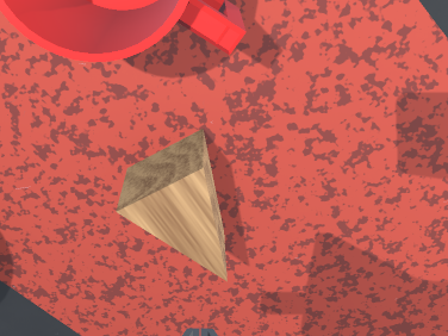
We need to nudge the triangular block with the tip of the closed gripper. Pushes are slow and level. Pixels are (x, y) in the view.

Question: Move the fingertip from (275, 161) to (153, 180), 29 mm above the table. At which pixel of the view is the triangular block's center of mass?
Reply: (184, 198)

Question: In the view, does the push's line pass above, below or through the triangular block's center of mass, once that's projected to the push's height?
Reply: Above it

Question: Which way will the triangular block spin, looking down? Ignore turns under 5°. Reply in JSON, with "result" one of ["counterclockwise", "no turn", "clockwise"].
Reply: {"result": "counterclockwise"}
